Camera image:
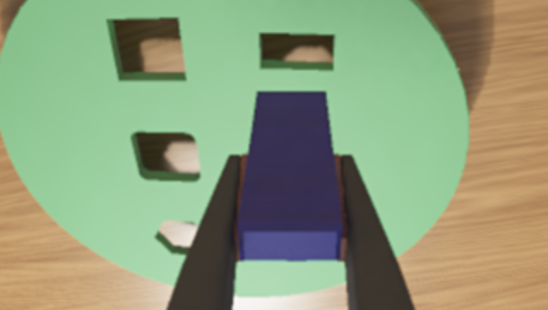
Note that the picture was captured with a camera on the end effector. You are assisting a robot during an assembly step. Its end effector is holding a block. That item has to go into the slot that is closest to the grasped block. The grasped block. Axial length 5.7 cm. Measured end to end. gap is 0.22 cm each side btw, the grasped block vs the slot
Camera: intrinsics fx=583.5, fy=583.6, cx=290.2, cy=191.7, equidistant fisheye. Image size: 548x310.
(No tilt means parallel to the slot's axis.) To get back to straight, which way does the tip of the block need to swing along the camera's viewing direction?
Toward the camera
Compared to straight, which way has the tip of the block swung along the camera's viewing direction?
Away from the camera
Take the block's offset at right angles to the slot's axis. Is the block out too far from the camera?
No
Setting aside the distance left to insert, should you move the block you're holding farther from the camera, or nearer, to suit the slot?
Farther
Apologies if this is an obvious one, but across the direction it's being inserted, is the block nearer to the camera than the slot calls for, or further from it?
nearer
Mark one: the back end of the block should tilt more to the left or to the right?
left
